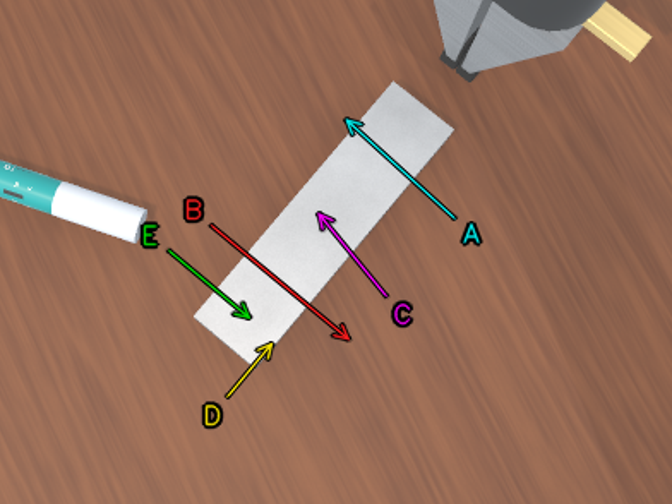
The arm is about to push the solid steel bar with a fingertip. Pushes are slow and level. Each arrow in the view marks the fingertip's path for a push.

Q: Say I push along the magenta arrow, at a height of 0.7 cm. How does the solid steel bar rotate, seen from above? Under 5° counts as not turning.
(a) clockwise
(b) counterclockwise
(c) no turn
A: c
